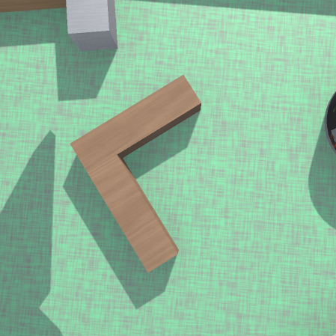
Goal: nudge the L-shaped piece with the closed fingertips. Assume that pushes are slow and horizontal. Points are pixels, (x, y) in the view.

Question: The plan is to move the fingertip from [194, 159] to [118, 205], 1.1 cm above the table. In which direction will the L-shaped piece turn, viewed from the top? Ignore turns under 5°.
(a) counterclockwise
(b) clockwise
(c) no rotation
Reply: b
